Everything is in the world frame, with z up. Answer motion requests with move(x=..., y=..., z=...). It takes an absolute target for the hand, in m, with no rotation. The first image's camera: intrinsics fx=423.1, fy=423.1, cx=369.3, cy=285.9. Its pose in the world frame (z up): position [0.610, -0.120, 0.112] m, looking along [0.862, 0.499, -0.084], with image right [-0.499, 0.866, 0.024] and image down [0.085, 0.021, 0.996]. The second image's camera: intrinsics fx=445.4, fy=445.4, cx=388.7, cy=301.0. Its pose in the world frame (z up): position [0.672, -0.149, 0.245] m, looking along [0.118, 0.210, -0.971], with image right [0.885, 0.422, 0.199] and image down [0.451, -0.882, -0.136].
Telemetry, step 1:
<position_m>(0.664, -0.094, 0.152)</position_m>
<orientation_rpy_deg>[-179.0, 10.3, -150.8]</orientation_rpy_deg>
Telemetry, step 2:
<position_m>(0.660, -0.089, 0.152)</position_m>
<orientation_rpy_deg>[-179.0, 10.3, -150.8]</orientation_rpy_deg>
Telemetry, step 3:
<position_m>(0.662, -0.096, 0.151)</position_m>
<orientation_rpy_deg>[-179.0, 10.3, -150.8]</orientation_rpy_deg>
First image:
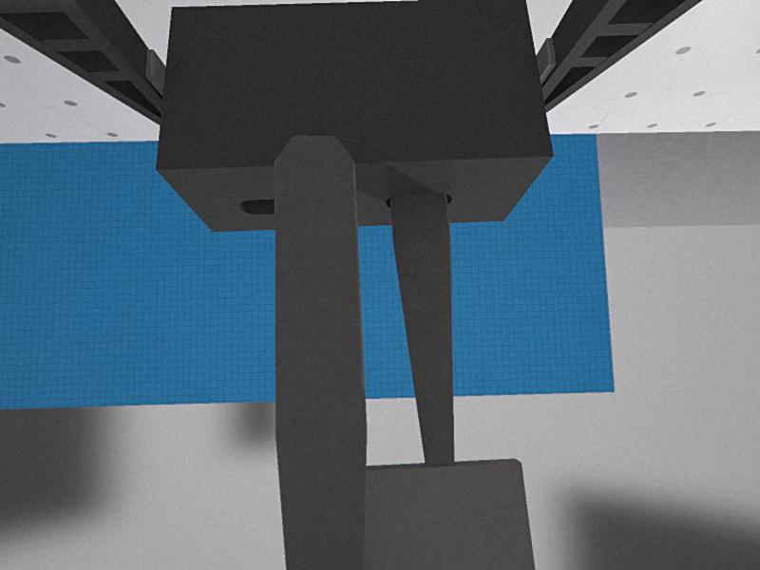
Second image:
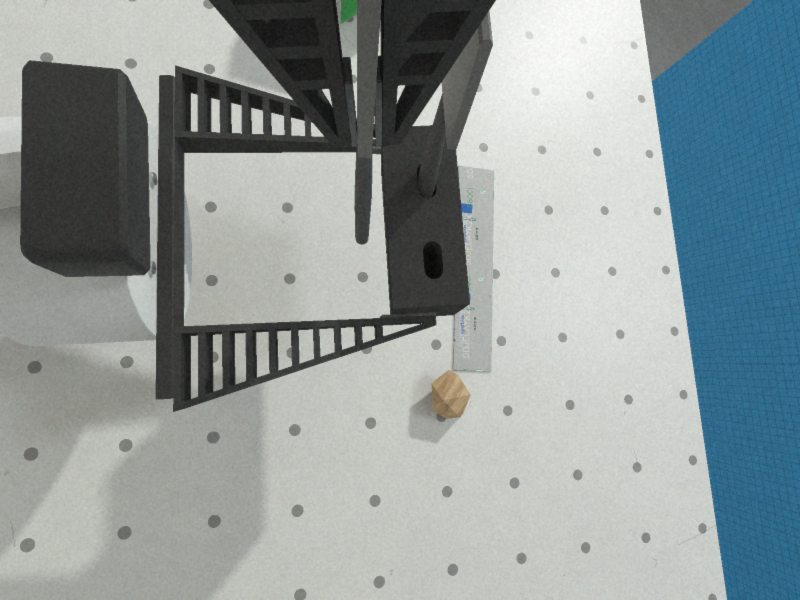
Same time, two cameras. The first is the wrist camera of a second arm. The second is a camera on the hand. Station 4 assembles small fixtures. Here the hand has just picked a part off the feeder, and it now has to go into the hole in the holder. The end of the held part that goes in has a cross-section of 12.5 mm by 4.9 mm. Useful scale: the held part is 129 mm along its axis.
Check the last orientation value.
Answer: [-179.0, 10.3, -150.8]

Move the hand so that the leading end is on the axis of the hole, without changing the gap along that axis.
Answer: move(x=0.690, y=-0.094, z=0.156)

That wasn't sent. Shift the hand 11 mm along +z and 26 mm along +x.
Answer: move(x=0.688, y=-0.096, z=0.162)
